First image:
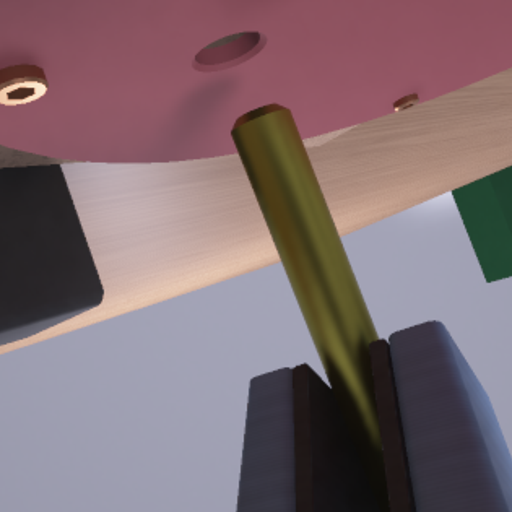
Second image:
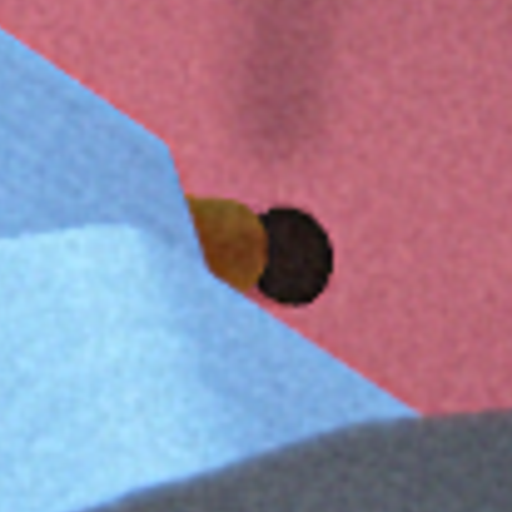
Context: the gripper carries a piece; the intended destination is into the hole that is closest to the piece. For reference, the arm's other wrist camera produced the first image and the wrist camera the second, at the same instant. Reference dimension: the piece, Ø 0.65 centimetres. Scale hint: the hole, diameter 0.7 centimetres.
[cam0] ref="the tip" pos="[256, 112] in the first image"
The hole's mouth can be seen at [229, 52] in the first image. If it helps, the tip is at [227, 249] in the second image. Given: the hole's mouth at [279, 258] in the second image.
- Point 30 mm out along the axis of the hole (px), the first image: [335, 336]
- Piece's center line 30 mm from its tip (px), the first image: [362, 382]
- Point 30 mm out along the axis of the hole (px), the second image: [60, 313]
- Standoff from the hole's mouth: 6 mm
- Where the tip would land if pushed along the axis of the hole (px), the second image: [265, 240]
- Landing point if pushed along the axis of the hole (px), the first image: [235, 56]

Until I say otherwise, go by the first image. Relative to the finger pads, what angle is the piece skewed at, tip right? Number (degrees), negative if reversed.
1

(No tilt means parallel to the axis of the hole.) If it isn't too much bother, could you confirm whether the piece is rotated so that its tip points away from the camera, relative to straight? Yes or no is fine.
No

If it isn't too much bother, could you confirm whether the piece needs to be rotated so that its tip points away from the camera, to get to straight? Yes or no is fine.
Yes

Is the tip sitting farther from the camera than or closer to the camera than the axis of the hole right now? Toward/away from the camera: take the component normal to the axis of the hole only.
Farther

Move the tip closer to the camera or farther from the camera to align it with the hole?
Closer

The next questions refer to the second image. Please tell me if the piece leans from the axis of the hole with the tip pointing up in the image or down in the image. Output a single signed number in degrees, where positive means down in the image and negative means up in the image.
7

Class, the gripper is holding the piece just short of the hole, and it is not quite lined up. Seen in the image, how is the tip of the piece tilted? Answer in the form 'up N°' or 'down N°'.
down 7°

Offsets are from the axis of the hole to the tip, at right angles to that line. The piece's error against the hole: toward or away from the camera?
Away
